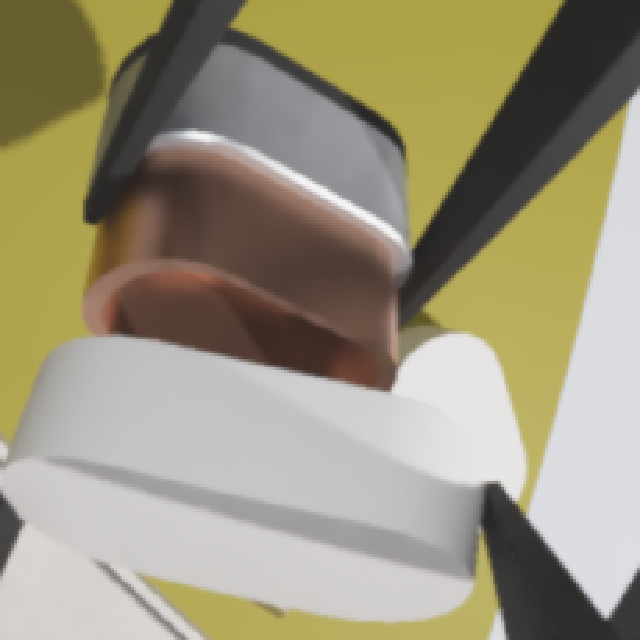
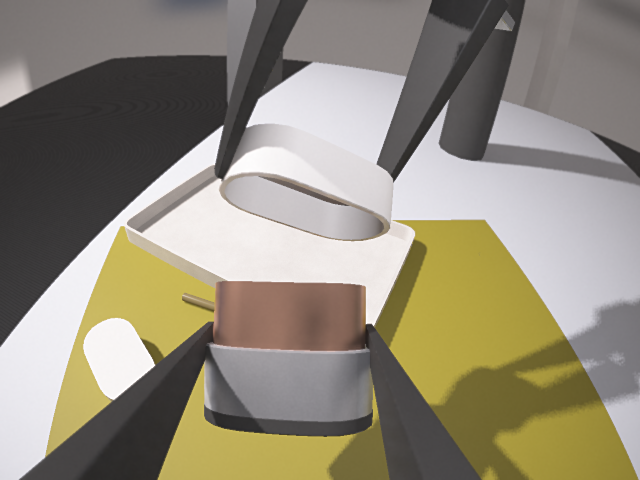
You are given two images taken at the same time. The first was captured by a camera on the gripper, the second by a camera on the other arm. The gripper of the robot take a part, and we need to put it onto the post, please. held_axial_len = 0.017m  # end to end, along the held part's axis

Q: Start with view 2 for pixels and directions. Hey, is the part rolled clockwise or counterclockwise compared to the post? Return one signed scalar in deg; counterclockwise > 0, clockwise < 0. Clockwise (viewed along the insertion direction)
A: 32

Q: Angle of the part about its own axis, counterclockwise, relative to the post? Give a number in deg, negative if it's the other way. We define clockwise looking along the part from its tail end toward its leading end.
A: 32

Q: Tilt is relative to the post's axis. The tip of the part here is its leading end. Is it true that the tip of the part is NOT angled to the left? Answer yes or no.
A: no

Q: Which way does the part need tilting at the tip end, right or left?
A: Right

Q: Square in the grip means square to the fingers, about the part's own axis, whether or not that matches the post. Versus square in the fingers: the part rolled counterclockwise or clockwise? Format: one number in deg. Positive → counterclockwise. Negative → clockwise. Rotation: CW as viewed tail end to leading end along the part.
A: -9

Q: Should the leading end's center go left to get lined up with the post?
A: Yes

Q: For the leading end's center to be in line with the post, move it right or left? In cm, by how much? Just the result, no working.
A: Left, 0.5 cm

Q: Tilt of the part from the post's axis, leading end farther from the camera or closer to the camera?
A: Closer

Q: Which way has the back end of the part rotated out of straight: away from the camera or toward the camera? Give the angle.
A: Away from the camera, 4°

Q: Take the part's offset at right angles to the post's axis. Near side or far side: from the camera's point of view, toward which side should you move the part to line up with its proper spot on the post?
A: Far side

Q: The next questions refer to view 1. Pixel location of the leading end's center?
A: [259, 434]

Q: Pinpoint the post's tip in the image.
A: [244, 349]

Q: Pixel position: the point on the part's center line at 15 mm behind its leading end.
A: [234, 537]

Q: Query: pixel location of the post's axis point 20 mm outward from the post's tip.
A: [236, 463]

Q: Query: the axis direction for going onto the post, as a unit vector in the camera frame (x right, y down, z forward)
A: [0.04, -0.78, 0.62]

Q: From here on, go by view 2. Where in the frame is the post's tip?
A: [290, 286]

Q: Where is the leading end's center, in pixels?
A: [306, 212]

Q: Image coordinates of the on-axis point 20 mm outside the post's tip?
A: [292, 232]

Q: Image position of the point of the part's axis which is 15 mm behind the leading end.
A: [313, 173]

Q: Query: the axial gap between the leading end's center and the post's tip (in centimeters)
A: 2.3 cm

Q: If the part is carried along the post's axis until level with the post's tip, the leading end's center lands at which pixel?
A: [304, 282]

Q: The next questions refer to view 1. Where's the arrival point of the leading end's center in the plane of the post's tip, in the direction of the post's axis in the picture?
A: [268, 292]
